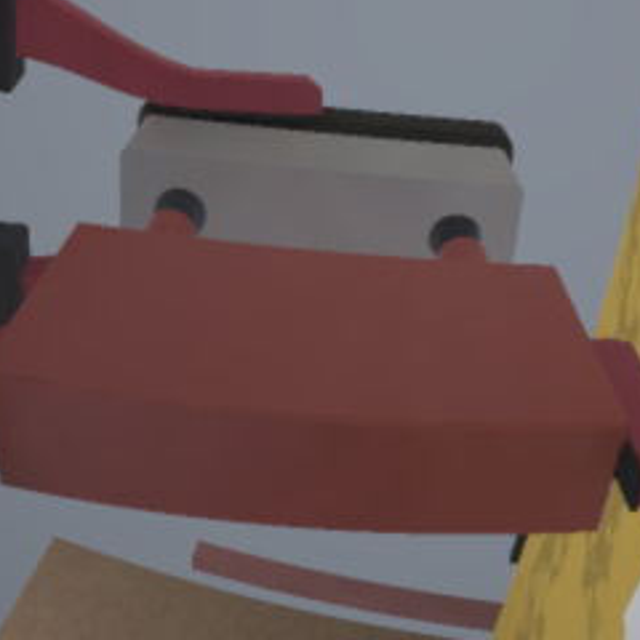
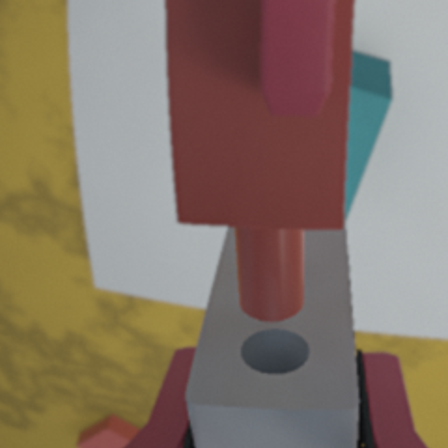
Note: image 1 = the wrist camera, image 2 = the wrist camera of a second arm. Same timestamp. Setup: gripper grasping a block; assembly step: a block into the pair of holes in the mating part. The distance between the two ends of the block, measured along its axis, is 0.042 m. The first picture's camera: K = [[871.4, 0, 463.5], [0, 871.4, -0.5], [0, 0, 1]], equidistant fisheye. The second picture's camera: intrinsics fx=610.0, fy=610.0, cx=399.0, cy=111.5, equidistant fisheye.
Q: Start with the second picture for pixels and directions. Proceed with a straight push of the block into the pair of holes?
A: Yes. It's lined up and straight, so push it straight in.

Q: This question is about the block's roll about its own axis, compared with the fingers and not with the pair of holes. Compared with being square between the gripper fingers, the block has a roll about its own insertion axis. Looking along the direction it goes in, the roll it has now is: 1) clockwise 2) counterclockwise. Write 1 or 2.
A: 1
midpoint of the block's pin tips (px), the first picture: [316, 246]
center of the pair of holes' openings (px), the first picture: [317, 228]
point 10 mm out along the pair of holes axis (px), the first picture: [314, 263]
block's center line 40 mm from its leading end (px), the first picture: [300, 459]
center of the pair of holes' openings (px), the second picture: [284, 255]
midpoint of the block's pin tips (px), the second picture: [282, 215]
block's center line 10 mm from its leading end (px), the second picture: [282, 138]
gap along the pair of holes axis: 0.006 m
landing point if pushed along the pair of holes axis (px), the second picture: [283, 254]
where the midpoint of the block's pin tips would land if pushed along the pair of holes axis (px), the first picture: [318, 227]

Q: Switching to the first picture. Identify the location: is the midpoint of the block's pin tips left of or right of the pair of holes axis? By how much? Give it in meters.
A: 0.000 m

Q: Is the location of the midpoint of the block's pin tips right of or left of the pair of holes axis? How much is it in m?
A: 0.000 m
